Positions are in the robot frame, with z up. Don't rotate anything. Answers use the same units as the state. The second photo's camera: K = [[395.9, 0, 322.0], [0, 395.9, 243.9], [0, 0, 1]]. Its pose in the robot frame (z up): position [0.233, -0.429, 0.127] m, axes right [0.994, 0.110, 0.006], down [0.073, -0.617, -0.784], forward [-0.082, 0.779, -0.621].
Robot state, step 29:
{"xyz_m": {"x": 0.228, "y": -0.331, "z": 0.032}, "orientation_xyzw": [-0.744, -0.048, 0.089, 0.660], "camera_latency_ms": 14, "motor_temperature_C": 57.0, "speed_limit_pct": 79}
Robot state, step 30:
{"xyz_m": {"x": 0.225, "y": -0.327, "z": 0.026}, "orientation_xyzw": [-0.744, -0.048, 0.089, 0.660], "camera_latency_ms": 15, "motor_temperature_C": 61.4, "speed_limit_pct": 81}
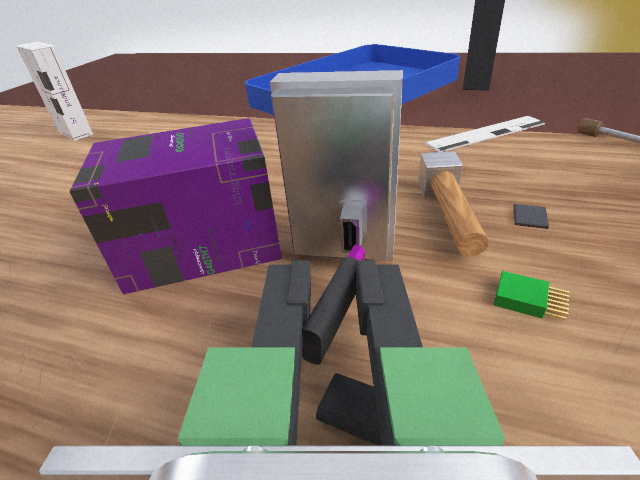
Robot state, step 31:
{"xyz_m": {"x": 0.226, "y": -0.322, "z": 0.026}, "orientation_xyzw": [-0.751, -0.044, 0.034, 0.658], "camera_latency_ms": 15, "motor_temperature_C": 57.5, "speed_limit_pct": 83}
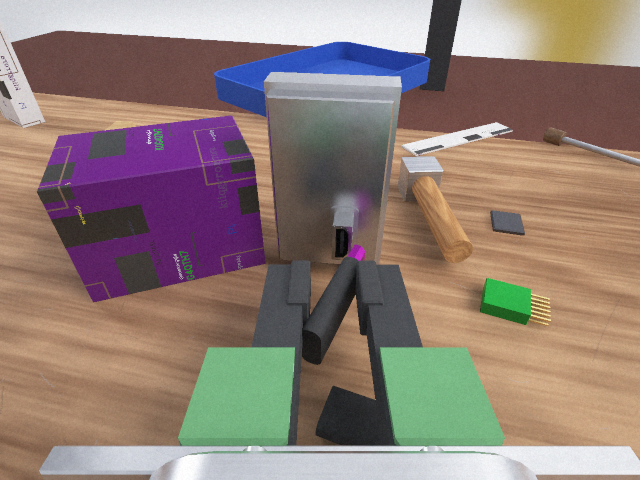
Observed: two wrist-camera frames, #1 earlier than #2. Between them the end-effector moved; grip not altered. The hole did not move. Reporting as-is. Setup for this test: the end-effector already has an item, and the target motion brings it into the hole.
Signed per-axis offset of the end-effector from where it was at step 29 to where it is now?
{"x": -0.002, "y": 0.009, "z": -0.006}
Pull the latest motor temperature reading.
57.5 C
